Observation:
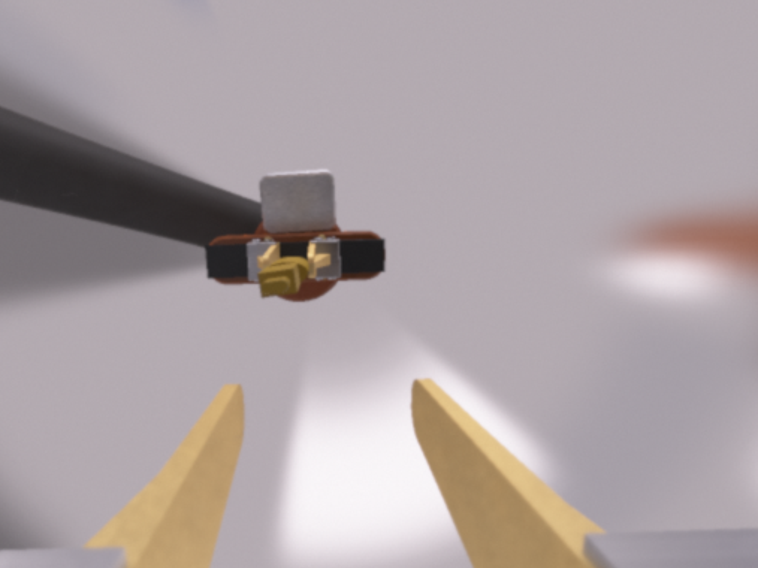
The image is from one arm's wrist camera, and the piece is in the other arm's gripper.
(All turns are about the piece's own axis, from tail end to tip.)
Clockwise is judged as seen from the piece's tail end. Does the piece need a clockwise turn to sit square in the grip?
no

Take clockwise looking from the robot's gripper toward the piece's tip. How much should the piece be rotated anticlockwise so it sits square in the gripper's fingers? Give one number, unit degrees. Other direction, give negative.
6.4

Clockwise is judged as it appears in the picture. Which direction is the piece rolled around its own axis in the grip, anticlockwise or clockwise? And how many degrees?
anticlockwise, 6.4°
